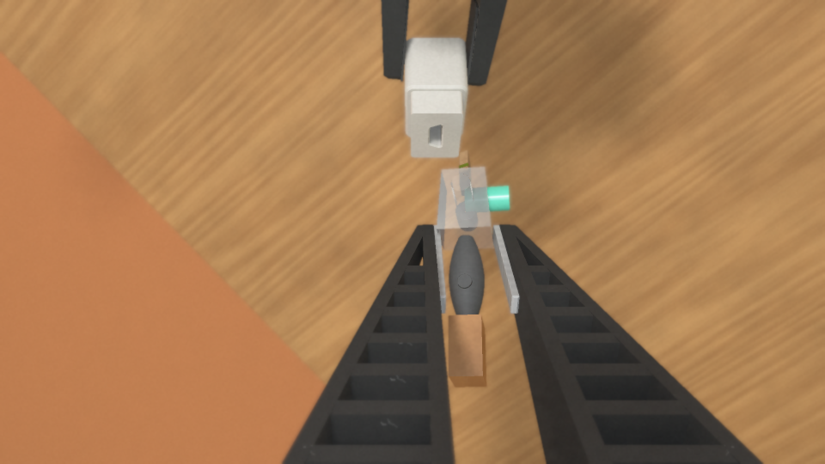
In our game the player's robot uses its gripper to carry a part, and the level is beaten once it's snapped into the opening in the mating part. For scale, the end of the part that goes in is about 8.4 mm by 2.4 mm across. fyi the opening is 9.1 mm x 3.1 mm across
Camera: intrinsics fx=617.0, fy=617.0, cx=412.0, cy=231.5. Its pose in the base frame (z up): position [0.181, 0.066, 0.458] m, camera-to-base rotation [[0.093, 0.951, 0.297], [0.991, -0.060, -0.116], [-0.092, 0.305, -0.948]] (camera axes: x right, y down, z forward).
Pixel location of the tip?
(464, 158)
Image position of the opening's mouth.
(435, 136)
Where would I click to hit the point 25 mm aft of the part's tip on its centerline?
(466, 248)
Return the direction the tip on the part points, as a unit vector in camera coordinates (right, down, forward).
[0.02, -0.91, 0.42]
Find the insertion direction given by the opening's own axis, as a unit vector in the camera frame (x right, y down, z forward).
[0.00, -0.89, 0.46]
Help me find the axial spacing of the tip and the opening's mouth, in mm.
5
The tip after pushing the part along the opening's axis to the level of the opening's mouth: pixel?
(464, 141)
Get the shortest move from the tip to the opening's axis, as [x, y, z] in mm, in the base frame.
[-2.2, -7.1, 2.2]
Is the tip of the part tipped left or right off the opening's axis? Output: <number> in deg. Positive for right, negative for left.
1
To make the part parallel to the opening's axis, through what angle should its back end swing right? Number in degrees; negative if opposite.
1
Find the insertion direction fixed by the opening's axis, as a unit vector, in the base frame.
[-0.71, 0.00, -0.71]
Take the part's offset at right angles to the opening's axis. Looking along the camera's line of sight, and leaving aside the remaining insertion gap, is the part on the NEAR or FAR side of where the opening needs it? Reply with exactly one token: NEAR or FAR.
FAR
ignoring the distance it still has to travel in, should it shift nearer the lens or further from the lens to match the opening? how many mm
nearer the lens, 3 mm
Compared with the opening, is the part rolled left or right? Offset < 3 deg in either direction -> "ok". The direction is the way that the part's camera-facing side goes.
left
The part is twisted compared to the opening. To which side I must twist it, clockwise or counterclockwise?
Clockwise
